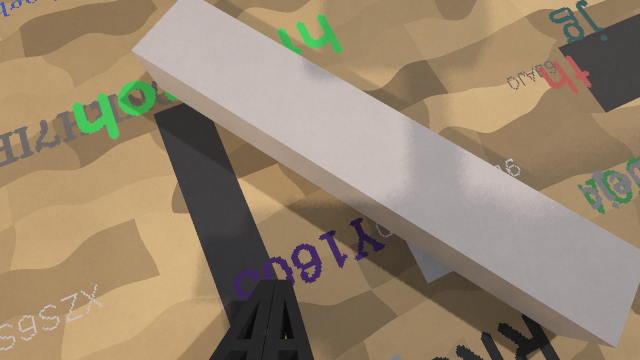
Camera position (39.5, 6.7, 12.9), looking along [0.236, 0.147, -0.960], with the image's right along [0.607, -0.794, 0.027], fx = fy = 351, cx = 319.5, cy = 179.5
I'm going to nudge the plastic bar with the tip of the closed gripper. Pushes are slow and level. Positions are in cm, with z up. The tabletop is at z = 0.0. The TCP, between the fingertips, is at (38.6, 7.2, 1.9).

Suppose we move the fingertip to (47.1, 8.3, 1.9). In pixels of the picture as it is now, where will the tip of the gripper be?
(404, 77)

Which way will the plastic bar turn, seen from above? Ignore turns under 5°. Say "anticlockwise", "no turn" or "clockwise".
clockwise

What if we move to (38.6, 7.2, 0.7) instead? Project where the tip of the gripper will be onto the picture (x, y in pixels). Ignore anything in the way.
(279, 292)
